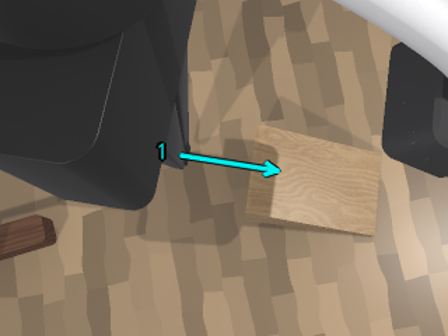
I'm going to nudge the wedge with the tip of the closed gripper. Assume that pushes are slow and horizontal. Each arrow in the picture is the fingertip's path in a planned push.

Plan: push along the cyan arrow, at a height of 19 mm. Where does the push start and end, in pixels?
From [181, 155] to [277, 170]

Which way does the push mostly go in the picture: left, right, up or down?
right

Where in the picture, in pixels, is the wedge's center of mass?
[298, 181]

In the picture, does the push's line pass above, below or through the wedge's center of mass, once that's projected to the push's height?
Through it

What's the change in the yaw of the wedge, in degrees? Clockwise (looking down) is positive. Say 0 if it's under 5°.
0
